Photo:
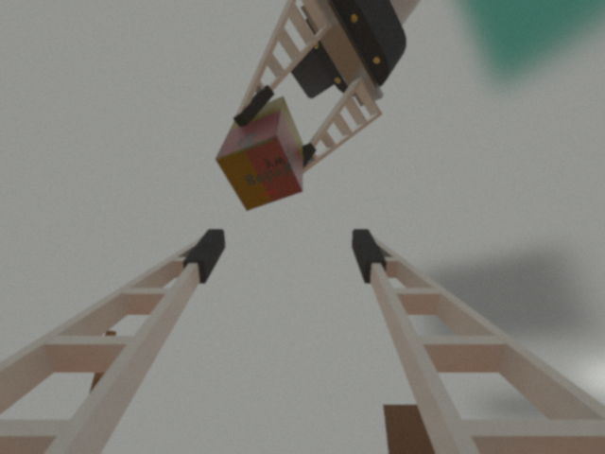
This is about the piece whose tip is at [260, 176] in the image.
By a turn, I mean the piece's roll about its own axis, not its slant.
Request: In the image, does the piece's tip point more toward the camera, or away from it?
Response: Toward

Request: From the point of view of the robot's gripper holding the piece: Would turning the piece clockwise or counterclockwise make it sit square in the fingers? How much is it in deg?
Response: 14° clockwise
